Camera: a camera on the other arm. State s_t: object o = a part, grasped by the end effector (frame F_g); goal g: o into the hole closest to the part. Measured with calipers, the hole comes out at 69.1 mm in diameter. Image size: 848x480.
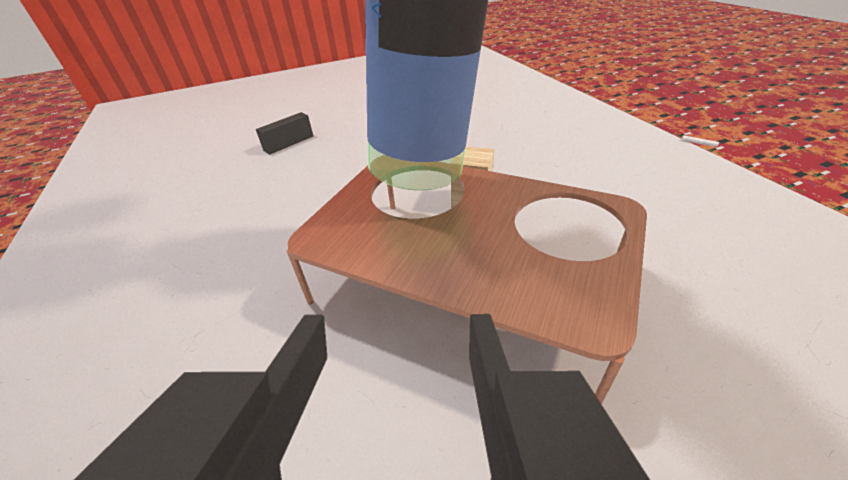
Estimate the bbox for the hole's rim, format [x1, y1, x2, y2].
[371, 165, 464, 218]
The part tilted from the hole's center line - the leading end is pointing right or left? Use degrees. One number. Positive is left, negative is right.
+8
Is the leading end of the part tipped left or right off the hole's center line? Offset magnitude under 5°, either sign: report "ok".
Left
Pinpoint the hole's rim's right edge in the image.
(464, 185)
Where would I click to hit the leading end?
(415, 167)
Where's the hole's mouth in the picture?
(417, 189)
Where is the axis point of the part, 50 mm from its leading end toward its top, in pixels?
(420, 94)
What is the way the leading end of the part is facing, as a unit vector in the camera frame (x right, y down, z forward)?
[-0.08, 0.78, 0.63]
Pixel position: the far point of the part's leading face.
(413, 148)
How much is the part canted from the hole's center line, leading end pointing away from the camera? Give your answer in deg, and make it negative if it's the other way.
-2
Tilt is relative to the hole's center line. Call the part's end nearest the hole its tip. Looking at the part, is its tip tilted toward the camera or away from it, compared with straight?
toward
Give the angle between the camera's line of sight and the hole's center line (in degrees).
57°
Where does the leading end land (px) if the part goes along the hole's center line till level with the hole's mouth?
(417, 191)
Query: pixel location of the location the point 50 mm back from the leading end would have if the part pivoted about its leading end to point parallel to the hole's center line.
(409, 95)
